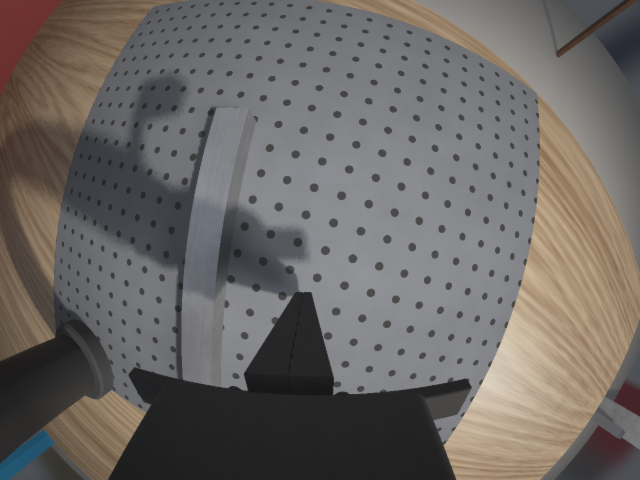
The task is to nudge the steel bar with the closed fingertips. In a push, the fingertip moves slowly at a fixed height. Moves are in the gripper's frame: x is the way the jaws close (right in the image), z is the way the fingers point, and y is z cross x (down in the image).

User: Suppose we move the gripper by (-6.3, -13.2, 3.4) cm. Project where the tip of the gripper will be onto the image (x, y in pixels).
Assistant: (218, 103)

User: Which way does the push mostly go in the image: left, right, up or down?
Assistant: up

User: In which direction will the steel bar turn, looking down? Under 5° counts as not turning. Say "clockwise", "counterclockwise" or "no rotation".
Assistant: counterclockwise
